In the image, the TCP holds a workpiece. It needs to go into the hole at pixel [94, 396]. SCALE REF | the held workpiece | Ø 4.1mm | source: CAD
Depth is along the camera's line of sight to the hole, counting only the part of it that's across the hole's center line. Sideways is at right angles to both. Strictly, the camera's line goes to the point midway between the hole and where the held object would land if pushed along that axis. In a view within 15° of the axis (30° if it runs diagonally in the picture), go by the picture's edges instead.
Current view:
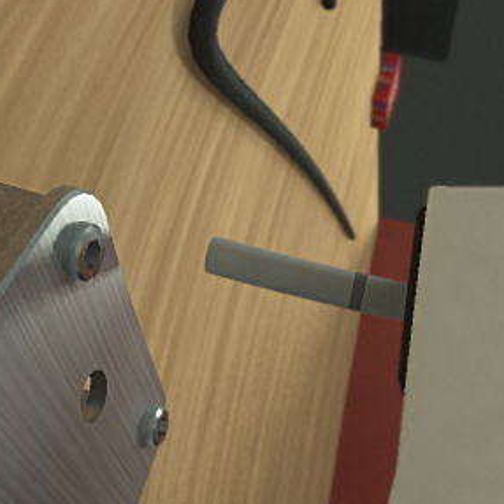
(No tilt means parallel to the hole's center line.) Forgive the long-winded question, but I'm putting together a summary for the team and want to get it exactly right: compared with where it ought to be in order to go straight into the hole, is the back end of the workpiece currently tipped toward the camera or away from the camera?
Away
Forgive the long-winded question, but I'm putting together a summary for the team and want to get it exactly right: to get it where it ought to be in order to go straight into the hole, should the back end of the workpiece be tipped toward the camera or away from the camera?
Toward
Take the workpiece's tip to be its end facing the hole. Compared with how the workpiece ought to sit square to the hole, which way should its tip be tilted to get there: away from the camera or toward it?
Away from the camera
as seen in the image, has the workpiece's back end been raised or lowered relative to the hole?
it's been lowered.
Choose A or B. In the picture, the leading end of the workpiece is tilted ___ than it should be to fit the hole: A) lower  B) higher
B
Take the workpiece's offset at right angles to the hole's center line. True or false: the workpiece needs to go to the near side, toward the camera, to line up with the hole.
True
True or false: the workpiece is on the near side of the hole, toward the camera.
False
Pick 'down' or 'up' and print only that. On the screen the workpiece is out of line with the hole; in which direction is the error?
up
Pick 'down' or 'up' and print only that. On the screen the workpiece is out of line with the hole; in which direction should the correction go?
down
